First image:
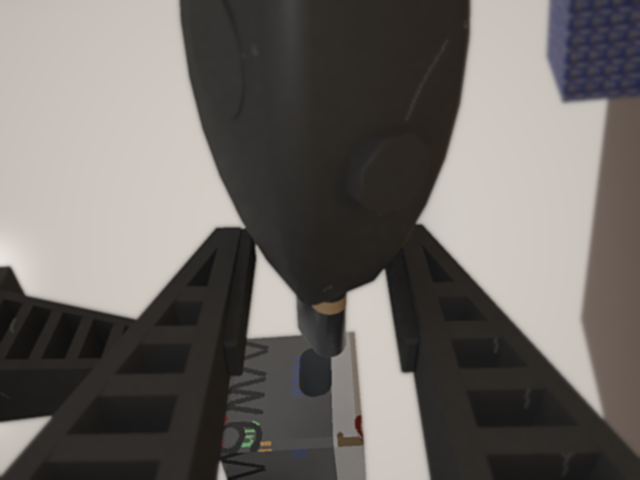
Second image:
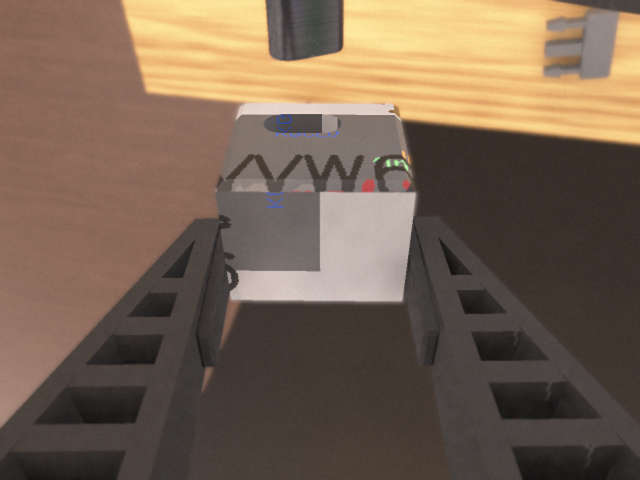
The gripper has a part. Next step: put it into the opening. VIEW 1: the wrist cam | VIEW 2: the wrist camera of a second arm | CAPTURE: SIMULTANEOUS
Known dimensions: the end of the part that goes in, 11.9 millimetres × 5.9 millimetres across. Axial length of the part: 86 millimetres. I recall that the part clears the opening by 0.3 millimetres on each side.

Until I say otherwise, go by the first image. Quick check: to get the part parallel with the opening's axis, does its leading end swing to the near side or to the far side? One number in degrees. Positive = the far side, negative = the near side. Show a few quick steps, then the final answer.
If it were straight, the part would be seen about 43° from end-on
It's seen about 44° from end-on
Its tail end leans 44 - 43 = 1° to the far side, so its leading end points to the near side
=> 1

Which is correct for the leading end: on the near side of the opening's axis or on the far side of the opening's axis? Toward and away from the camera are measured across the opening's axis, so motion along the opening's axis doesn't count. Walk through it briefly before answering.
The first image: leading end at (320, 336), opening at (315, 371)
The second image: leading end at (307, 52), opening at (302, 123)
Let g be the gap along the axis, d the offset away from the first image's camera, and s the offset to the right in the first image
s ≈ 1.9 mm
In the first image it looks 6.1 mm out along the axis: 0.64 g + 0.76 d - 0.01 s = 6.1
In the second image it looks 10.4 mm out along the axis: 0.89 g - 0.01 d + 0.46 s = 10.4
Solving: g = 10.7 mm, d = -1.0 mm
=> near side

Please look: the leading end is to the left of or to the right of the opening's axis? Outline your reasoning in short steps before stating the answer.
Leading end at (320, 336), opening at (315, 371)
Gap along the axis ≈ 10.7 mm
Pushed straight in, it lands at (325, 374)
Its miss has a component of 9.4 px right
Scale that way ≈ 5.09 px/mm
Offset = 9.4 / 5.09 = 1.8 mm
=> right

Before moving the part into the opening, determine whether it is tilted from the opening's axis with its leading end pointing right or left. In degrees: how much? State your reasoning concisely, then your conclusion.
Leading end at (320, 336)
50 mm back along its center line: (317, 66)
If it were straight, that would be at (289, 70)
The difference has a component of 27.7 px right
At about 7.62 px/mm, that's 27.7 / 7.62 = 3.6 mm
Its tail end leans asin(3.6 / 50) = 4° that way, so its leading end points left
=> 4° left

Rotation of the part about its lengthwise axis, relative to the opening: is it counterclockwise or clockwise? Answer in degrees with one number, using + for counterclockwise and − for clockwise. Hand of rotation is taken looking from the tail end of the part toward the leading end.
30

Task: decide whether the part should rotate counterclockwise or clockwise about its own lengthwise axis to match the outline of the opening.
clockwise

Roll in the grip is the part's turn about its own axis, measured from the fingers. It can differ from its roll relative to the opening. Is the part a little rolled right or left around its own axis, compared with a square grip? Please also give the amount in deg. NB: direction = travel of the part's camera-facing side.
30° right

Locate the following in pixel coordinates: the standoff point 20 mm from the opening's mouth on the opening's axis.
(305, 296)

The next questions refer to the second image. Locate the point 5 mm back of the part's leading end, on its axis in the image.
(305, 17)

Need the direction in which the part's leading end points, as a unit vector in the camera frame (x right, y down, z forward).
[0.02, 0.82, 0.57]

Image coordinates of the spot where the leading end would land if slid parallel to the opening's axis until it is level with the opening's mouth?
(308, 117)

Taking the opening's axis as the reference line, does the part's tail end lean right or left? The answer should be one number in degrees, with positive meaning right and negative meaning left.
-1

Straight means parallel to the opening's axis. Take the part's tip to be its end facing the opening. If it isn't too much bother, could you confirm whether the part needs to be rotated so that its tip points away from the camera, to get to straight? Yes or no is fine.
Yes

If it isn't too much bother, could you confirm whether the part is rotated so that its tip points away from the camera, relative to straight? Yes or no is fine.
No
